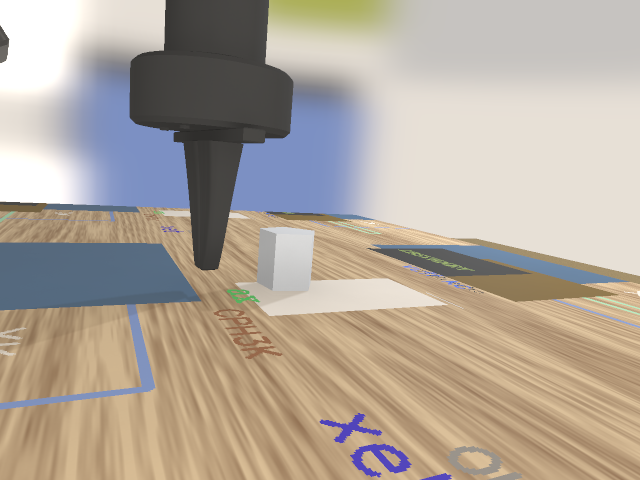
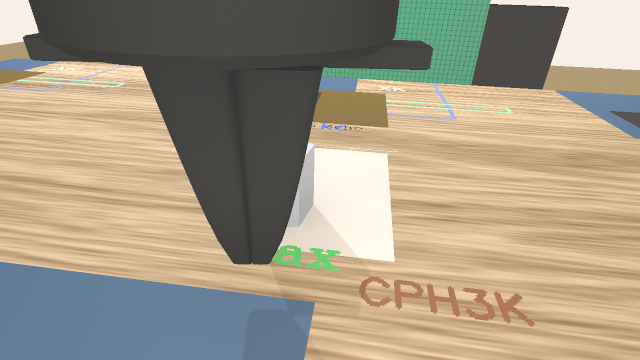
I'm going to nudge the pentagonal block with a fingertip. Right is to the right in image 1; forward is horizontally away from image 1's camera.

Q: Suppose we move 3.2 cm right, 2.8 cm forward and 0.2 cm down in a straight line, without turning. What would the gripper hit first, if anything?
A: The pentagonal block
